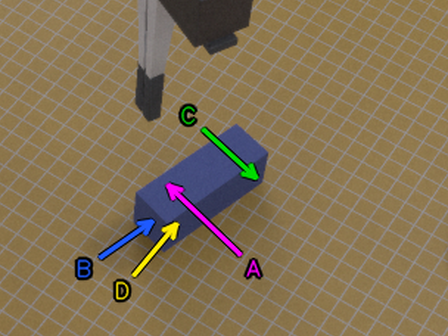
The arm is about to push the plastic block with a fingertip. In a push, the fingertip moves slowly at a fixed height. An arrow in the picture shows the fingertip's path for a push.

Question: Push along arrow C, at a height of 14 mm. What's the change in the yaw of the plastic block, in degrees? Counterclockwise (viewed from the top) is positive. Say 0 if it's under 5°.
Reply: -38
